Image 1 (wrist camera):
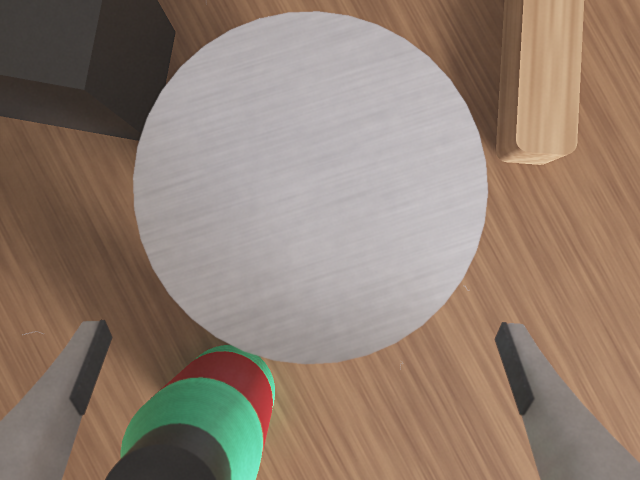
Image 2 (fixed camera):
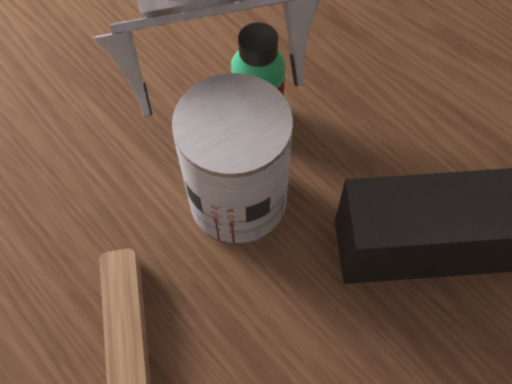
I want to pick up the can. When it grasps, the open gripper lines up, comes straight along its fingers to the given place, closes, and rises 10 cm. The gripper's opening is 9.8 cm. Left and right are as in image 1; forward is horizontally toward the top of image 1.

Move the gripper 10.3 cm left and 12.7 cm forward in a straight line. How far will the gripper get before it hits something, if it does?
About 2.2 cm
